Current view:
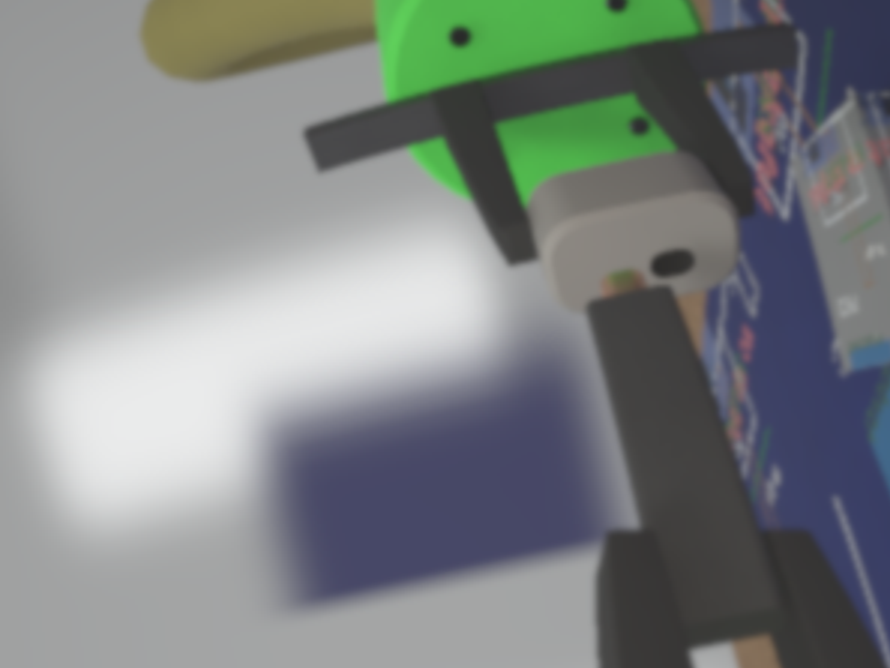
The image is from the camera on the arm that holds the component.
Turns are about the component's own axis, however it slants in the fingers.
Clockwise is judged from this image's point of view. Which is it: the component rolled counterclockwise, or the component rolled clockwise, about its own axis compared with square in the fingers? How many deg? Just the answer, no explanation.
Counterclockwise, 19°
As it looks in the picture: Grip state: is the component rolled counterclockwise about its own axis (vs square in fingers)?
Yes
